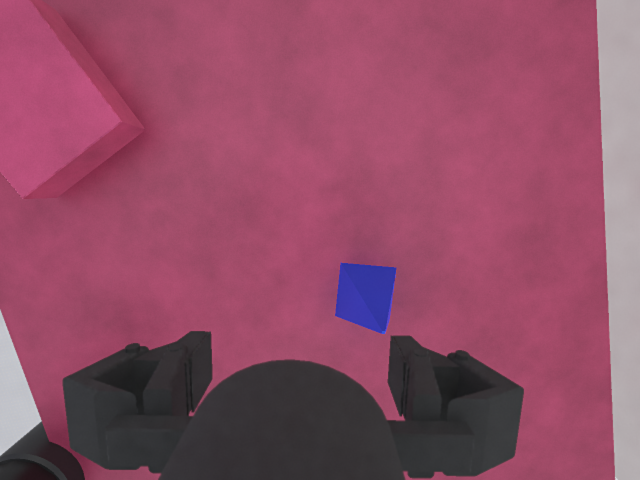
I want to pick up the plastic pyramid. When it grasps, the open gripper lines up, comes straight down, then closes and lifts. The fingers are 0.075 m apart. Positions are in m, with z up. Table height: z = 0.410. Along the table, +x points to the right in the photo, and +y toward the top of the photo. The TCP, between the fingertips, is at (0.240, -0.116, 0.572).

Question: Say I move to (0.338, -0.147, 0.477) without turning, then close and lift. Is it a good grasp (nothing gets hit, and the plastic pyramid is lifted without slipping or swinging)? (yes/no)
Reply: no

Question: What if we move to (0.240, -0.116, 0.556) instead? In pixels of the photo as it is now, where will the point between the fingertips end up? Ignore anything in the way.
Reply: (302, 339)

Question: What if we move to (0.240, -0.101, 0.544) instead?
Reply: (303, 301)

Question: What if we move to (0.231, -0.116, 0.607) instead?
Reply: (265, 415)

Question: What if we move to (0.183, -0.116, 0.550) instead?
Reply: (188, 333)
